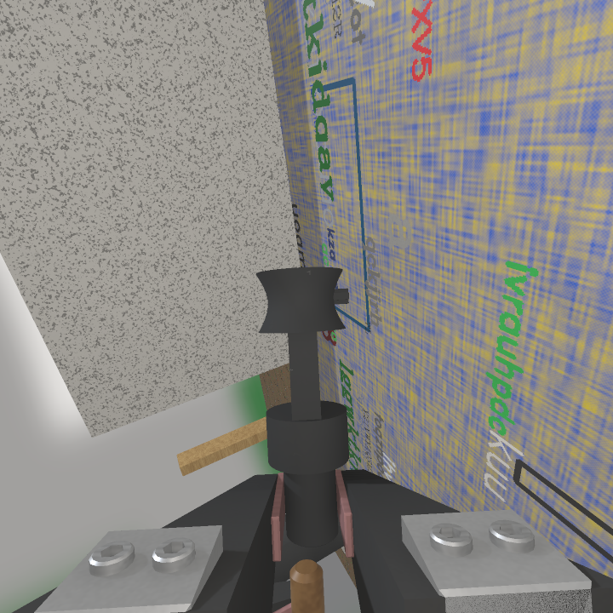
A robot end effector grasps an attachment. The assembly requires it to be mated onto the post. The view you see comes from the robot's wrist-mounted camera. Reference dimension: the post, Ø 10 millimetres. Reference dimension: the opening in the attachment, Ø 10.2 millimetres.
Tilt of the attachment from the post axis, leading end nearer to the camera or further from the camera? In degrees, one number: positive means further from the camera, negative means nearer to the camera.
+1.0

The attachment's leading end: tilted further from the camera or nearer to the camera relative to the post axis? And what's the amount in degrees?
Further, 1.0°

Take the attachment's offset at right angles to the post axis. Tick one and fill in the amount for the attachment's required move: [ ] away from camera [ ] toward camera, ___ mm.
Away from camera, 2 mm

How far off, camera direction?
2 mm too close to the camera.

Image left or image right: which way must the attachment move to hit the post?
Image left
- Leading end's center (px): (312, 531)
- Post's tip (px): (306, 566)
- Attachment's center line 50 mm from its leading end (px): (303, 362)
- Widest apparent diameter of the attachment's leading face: 52 px
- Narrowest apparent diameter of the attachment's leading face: 30 px
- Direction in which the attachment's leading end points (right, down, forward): [0.05, 1.00, -0.01]
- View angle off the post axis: 57.5°
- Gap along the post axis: 11 mm
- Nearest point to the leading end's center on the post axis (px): (304, 528)
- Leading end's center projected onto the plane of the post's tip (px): (314, 570)
